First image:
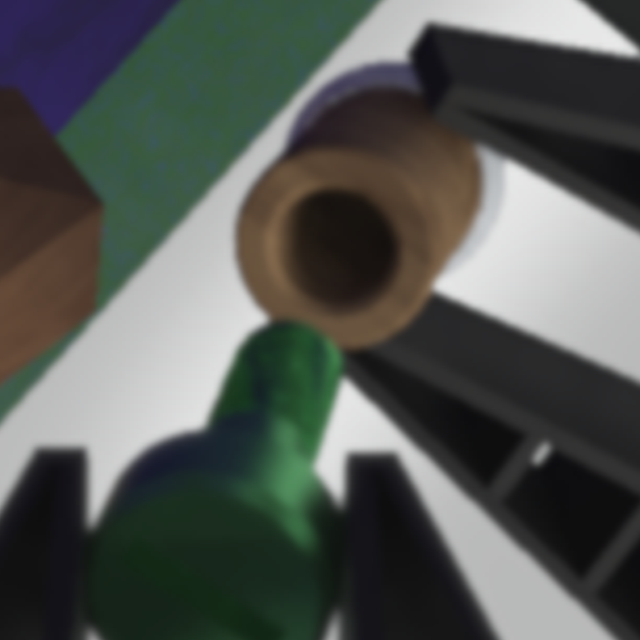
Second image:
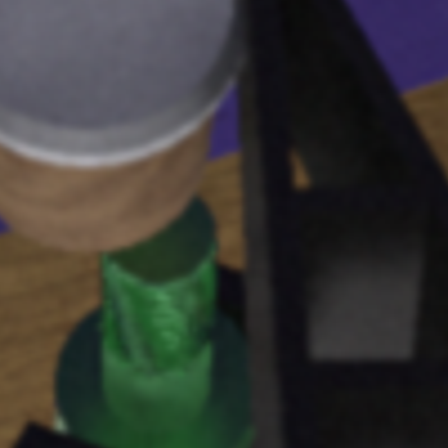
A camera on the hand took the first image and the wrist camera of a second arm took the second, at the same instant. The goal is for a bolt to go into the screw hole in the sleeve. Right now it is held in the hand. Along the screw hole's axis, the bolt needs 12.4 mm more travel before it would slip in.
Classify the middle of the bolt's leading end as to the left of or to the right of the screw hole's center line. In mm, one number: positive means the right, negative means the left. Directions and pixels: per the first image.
-0.3
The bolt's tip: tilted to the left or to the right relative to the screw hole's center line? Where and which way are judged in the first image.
Left
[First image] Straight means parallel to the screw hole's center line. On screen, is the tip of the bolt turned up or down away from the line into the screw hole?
up
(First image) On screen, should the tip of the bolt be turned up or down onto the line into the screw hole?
down
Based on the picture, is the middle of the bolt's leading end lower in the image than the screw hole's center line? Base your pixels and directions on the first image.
Yes
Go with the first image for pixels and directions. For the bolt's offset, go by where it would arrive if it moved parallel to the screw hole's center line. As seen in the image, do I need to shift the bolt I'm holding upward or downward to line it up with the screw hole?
upward
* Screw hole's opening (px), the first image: [333, 249]
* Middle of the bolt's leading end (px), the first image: [287, 370]
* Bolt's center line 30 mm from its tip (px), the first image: [217, 559]
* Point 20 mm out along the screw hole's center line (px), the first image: [268, 329]
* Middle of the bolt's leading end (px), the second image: [159, 232]
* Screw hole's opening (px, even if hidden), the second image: [87, 135]
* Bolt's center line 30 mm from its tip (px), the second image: [155, 394]
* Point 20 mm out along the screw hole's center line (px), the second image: [87, 231]
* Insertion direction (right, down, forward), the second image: [-0.01, -0.38, -0.93]
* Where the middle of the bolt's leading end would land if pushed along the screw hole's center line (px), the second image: [163, 173]
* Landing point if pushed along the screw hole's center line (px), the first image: [326, 318]
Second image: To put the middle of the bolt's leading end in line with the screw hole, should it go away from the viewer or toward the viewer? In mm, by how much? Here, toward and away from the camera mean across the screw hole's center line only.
Away, 2.3 mm
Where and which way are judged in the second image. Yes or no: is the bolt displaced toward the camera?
Yes
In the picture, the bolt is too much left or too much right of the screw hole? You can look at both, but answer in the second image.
Too much right
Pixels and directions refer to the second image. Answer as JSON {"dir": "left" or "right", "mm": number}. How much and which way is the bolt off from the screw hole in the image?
{"dir": "right", "mm": 4.8}
